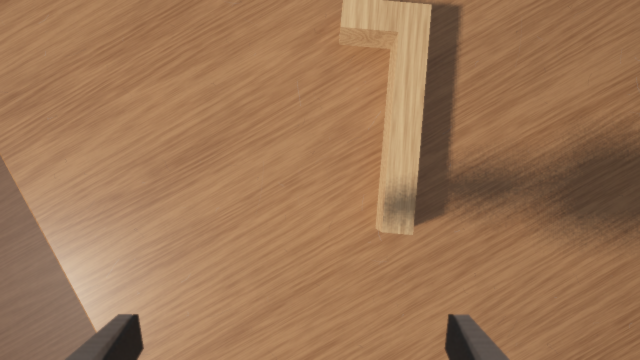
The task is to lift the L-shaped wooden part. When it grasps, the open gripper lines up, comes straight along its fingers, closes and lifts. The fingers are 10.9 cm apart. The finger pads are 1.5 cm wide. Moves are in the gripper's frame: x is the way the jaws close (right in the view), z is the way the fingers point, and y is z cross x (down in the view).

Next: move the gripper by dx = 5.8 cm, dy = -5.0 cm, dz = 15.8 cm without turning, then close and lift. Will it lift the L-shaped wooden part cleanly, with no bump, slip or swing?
Yes.

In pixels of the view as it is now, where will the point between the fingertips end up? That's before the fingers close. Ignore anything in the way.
[392, 117]

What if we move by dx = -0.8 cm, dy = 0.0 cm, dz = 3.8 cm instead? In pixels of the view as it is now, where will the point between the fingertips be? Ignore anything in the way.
[280, 275]

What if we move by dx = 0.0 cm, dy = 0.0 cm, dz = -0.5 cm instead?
[292, 339]

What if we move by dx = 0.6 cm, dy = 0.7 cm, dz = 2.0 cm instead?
[312, 313]

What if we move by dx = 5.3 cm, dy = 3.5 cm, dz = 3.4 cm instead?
[415, 347]
